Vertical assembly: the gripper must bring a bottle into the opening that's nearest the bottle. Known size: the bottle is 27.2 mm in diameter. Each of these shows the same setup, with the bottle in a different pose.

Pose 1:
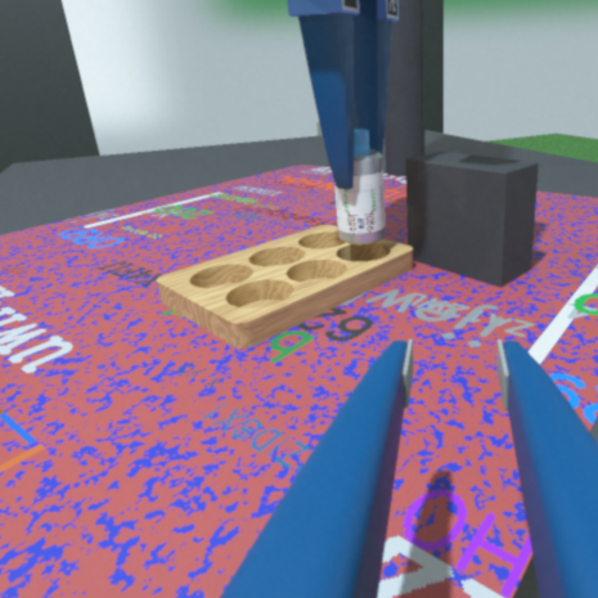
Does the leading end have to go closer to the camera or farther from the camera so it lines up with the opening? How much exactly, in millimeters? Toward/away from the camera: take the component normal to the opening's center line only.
0.0 mm
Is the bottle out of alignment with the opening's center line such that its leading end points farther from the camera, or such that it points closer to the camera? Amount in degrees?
0 degrees
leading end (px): (362, 237)
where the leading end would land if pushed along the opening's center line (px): (363, 251)

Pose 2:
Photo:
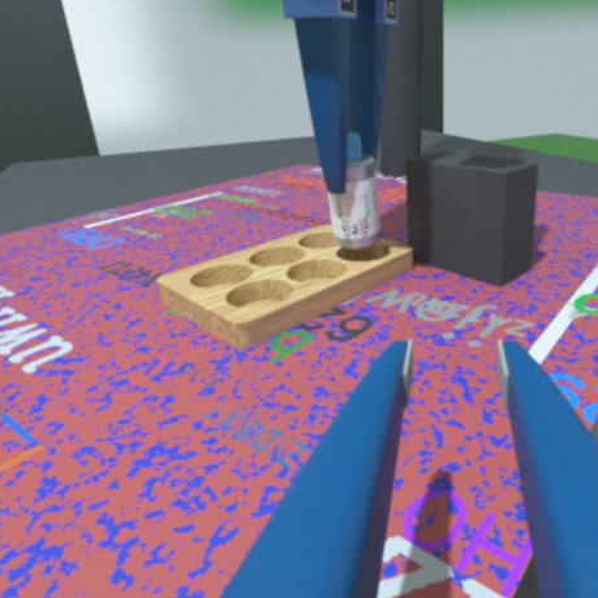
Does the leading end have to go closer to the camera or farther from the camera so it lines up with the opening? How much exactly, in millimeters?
0.9 mm farther
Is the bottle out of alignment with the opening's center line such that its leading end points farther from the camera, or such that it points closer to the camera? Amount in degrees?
4 degrees farther
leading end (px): (357, 241)
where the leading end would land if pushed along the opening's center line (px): (358, 252)

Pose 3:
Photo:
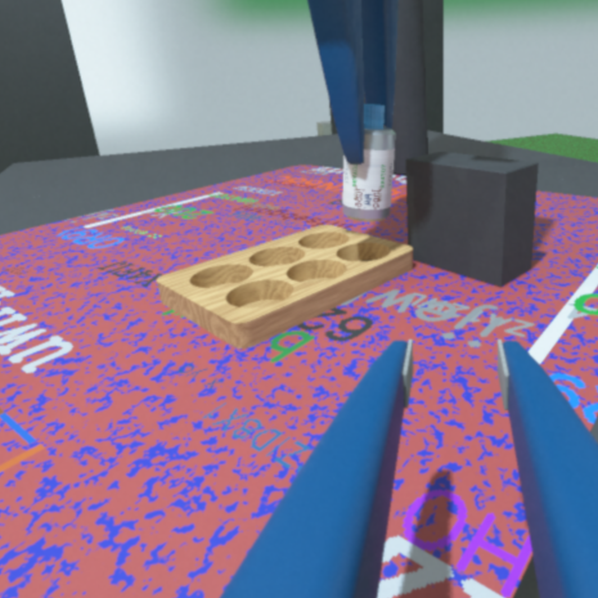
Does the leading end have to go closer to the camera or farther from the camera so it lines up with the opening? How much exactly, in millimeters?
0.8 mm farther
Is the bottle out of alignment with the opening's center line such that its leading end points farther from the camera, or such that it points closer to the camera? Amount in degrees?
1 degree closer
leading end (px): (366, 215)
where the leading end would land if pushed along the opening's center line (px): (368, 251)

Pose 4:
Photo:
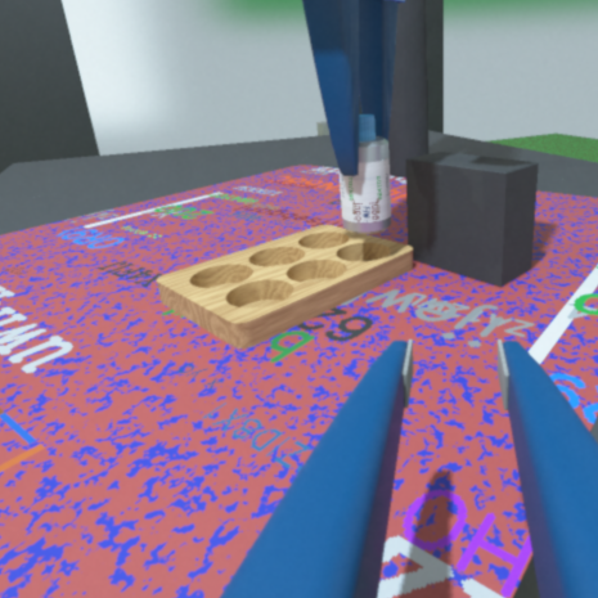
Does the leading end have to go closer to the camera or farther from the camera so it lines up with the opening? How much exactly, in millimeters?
6.8 mm farther
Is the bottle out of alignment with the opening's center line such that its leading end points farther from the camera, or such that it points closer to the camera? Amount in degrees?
1 degree farther
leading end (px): (367, 227)
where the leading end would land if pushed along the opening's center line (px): (369, 255)

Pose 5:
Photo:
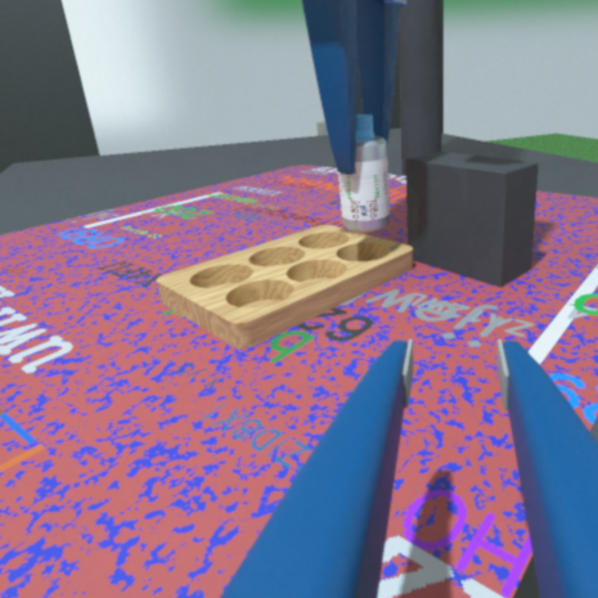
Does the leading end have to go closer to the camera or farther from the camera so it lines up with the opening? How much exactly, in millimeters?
1.4 mm farther
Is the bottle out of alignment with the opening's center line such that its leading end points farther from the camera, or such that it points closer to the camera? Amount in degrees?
1 degree farther
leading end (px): (366, 225)
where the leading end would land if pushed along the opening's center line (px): (368, 252)

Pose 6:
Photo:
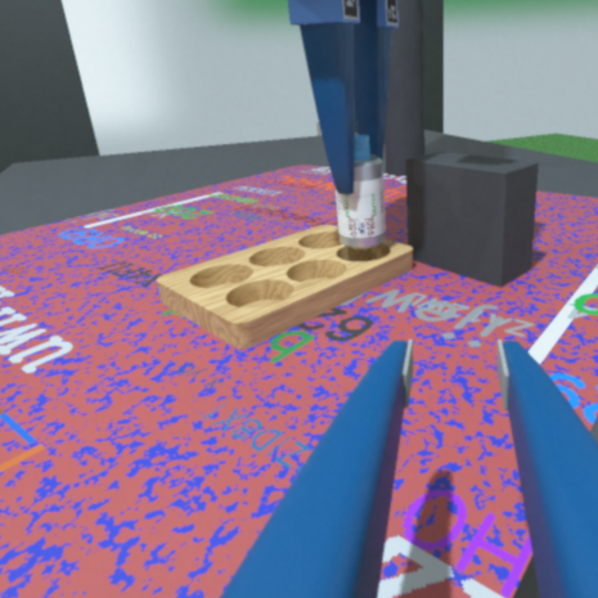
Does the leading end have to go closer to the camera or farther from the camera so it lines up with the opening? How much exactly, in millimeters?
2.2 mm closer
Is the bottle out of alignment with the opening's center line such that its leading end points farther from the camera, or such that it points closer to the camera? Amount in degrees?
0 degrees
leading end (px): (363, 242)
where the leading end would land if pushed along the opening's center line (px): (363, 250)
